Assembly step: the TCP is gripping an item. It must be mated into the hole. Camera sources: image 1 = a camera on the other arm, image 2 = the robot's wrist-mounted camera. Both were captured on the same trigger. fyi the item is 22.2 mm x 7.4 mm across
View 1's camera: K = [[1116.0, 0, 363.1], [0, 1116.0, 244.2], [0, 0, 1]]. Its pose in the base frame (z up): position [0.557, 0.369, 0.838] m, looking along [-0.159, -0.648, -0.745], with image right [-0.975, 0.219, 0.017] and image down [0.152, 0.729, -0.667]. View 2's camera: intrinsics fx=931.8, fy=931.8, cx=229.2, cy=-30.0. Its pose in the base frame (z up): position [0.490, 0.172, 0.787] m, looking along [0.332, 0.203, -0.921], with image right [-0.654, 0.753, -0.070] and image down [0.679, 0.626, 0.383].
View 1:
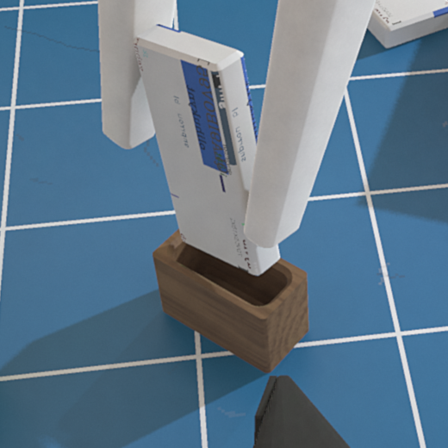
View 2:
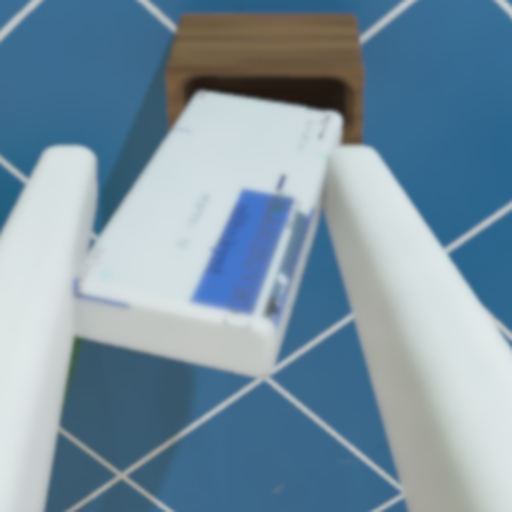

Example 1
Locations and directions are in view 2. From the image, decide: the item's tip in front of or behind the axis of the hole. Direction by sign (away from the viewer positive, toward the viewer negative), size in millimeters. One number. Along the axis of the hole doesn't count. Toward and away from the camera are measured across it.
-0.4
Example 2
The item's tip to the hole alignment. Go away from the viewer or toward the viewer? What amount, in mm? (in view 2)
0.4 mm away
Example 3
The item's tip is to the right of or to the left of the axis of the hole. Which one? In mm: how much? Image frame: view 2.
0.5 mm right
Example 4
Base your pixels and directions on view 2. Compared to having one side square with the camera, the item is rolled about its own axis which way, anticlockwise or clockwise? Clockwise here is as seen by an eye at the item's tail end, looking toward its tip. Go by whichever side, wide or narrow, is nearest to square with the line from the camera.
Anticlockwise
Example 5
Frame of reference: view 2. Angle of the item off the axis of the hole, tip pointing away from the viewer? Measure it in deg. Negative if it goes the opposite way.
4
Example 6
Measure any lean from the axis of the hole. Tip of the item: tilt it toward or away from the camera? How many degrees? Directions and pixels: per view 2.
Toward, 4°
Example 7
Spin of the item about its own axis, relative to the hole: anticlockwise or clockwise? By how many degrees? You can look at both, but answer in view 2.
4° clockwise
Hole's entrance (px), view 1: (229, 264)
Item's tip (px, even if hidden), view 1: (230, 251)
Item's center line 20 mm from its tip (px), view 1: (213, 170)
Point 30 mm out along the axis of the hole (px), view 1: (217, 158)
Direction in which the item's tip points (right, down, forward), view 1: [0.09, 0.78, 0.62]
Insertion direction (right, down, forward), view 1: [-0.02, 0.67, 0.74]
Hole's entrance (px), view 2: (264, 109)
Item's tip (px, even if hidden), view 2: (267, 121)
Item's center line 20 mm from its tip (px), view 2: (233, 192)
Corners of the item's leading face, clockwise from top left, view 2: (201, 94), (336, 115), (333, 149), (200, 126)
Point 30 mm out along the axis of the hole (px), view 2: (255, 237)
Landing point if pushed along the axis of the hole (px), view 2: (267, 107)
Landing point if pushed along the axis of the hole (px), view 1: (232, 264)
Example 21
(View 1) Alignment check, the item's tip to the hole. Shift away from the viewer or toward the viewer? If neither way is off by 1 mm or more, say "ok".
ok
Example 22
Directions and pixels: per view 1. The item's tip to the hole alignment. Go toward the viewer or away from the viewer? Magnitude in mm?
0.1 mm away
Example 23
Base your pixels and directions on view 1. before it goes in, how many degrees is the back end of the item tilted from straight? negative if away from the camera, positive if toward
-11°
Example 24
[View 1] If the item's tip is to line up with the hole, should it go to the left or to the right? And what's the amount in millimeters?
0.6 mm left
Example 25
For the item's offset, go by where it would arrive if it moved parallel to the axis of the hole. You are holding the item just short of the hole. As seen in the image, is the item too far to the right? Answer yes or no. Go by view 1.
Yes
